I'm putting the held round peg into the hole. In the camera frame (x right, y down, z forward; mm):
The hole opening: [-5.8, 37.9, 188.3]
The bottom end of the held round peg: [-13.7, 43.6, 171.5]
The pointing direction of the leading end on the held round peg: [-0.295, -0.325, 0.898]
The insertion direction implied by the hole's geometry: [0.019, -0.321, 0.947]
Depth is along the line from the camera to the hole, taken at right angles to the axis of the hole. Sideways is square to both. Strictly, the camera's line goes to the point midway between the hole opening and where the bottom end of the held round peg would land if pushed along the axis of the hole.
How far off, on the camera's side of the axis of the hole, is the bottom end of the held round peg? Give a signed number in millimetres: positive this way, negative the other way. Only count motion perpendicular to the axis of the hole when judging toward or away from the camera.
-1.0

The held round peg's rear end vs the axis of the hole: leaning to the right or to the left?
Right

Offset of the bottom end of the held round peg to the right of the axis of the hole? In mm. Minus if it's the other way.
-7.5
